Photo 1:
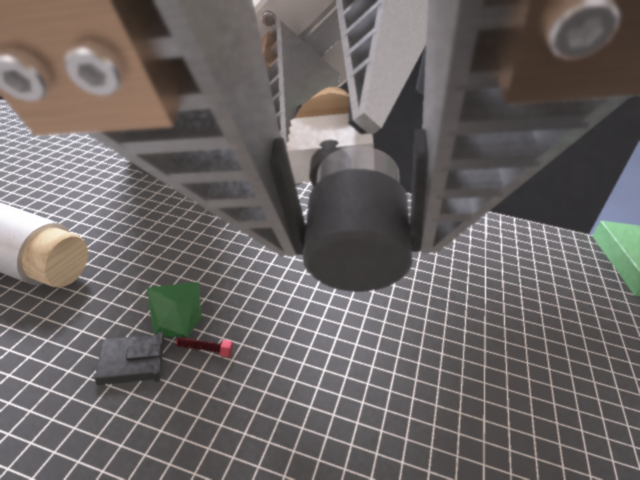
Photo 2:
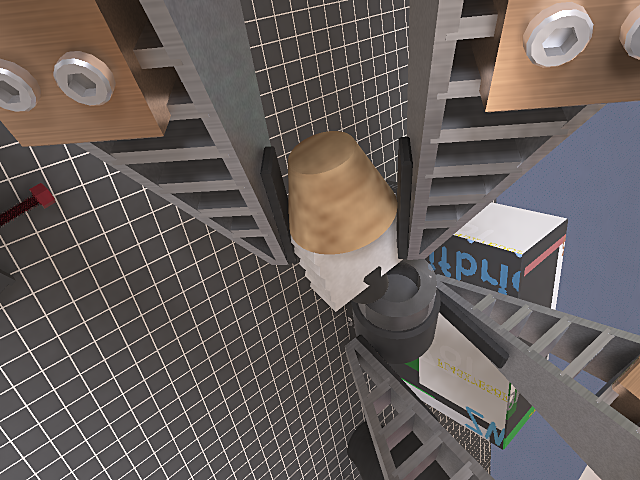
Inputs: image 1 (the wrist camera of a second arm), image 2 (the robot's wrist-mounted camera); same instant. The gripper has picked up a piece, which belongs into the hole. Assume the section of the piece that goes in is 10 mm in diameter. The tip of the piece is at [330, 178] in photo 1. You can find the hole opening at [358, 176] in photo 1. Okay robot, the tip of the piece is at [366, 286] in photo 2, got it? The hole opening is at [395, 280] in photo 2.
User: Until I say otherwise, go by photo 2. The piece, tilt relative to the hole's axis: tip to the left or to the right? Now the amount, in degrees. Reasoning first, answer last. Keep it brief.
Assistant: Tip at [366, 286]
30 mm back along its center line: [331, 182]
If it were straight, that would be at [360, 194]
The difference has a component of 29.3 px to the left
At about 5.82 px/mm, that's 29.3 / 5.82 = 5.0 mm
Its back end leans asin(5.0 / 30) = 10° that way, so its tip points to the right
Answer: Right, 10°
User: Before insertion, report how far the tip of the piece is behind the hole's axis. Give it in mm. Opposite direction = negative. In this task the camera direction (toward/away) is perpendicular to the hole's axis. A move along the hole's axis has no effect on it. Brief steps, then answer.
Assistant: Photo 2: tip at [366, 286], hole at [395, 280]
Photo 1: tip at [330, 178], hole at [358, 176]
Let g be the gap along the axis, d the offset away from photo 2's camera, and s the offset to the right in photo 2
s ≈ -6.5 mm
In photo 2 it looks -1.4 mm out along the axis: 0.52 g + 0.85 d + 0.05 s = -1.4
In photo 1 it looks -0.4 mm out along the axis: 0.72 g - 0.49 d + 0.48 s = -0.4
Solving: g = 2.1 mm, d = -2.5 mm
Answer: -2.5
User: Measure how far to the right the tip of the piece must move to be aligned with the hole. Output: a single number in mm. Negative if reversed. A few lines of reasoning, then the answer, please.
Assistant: Tip at [366, 286], hole at [395, 280]
Gap along the axis ≈ 2.1 mm
Pushed straight in, it lands at [366, 290]
Its miss has a component of 29.0 px to the left
Scale that way ≈ 4.48 px/mm
Offset = 29.0 / 4.48 = 6.5 mm
Answer: 6.5
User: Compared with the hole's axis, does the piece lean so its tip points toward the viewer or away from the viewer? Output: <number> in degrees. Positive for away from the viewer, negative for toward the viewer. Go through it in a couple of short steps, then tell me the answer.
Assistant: If it were straight, the piece would be seen about 31° from end-on
It's seen about 39° from end-on
Its back end leans 39 - 31 = 8° away from the viewer, so its tip points toward the viewer
Answer: -8
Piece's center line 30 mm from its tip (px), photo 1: [332, 117]
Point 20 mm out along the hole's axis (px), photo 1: [358, 118]
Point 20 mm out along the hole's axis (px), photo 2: [397, 226]
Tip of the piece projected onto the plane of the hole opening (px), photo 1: [330, 184]
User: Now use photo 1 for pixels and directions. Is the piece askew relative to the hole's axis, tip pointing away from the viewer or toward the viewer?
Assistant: Toward
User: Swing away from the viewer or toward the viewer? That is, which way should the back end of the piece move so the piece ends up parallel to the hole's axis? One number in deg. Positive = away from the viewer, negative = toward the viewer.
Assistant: -12
